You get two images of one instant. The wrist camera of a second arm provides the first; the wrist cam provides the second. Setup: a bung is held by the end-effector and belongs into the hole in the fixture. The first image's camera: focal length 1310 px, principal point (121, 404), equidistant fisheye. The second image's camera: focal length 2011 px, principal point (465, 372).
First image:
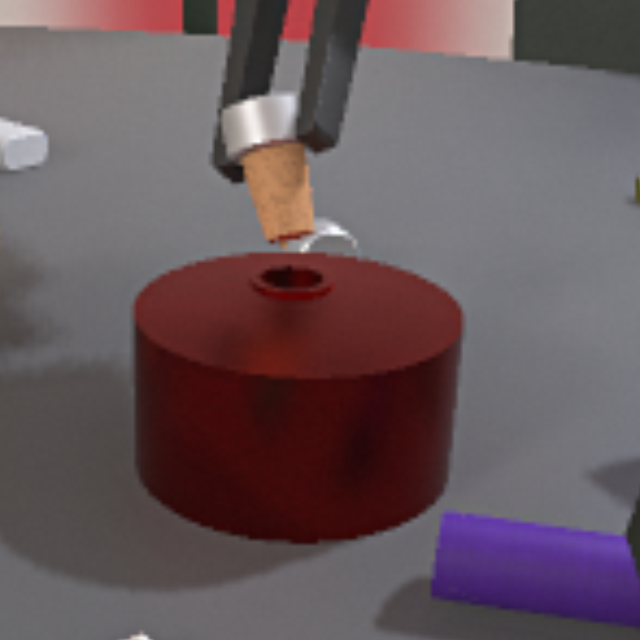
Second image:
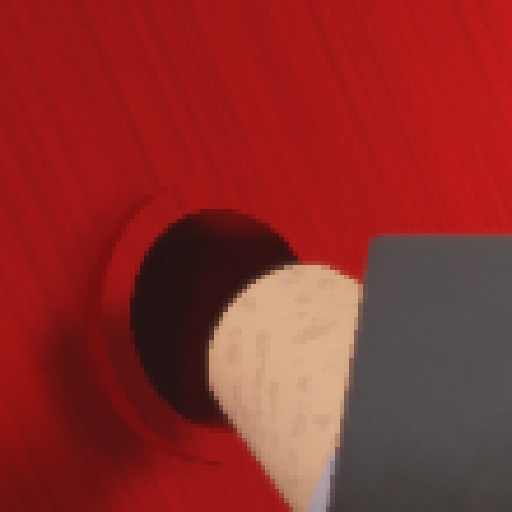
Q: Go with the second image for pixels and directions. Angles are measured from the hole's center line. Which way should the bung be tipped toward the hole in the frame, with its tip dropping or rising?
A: dropping
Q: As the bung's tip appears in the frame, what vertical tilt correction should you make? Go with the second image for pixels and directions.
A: Tip tilted down
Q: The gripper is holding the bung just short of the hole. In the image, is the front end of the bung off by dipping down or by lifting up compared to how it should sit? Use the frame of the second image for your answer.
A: up
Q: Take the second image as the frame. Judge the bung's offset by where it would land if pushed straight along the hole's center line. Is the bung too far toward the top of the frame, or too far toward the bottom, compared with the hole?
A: Too far toward the bottom
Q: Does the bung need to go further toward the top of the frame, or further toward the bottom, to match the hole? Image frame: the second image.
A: Further toward the top
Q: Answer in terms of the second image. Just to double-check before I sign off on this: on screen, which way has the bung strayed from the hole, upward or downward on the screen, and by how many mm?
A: Downward, 2.8 mm
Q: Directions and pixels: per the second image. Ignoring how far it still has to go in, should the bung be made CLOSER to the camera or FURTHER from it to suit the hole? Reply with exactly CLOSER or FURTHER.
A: FURTHER
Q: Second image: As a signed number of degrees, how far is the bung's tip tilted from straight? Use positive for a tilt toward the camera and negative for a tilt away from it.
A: -10°
